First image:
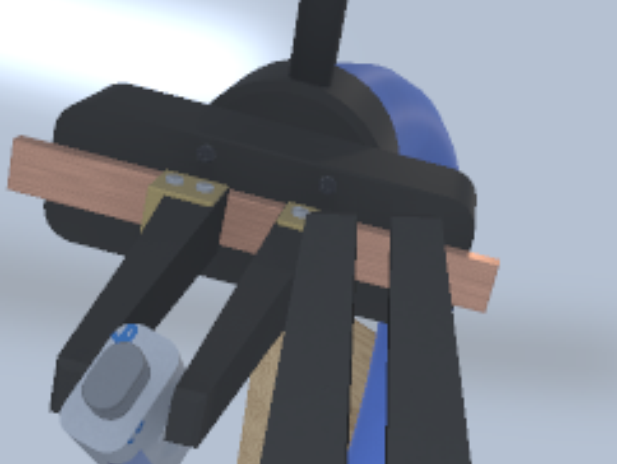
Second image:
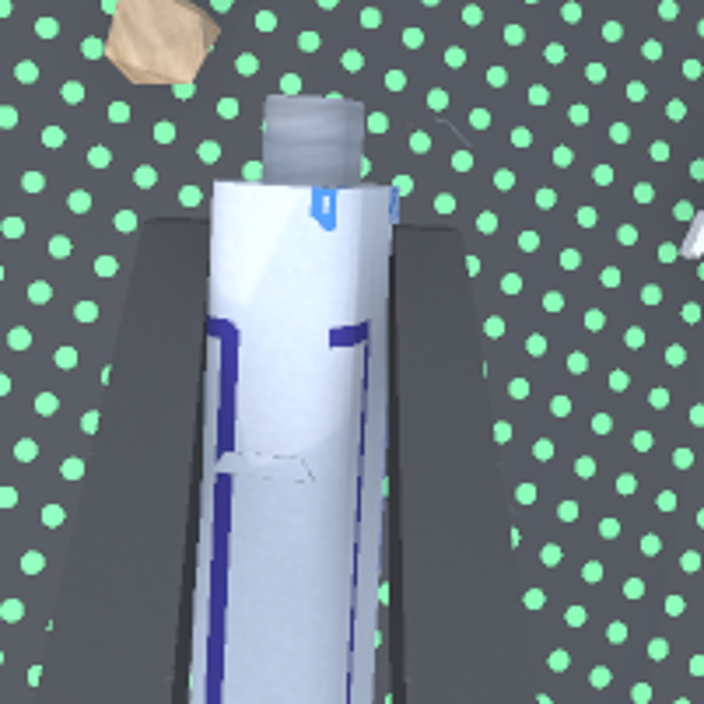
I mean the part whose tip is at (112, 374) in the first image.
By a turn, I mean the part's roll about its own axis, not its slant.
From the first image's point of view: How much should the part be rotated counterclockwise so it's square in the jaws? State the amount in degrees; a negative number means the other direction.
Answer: 15.1
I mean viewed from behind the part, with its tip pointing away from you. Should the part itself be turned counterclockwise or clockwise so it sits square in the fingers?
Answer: clockwise
